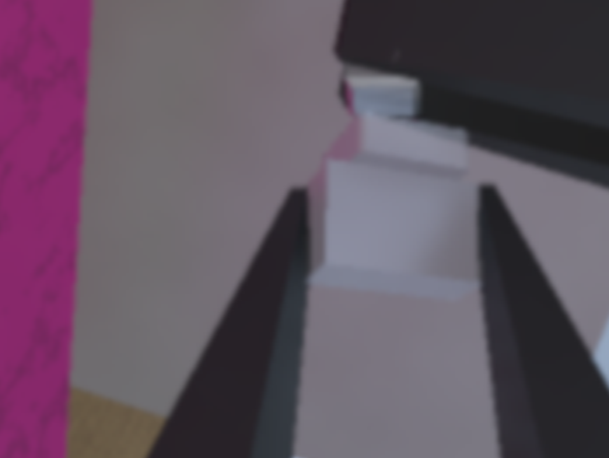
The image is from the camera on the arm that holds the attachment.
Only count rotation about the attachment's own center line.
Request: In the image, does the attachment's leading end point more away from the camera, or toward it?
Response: away
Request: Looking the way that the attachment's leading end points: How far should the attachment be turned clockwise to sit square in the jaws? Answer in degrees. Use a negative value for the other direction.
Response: -23
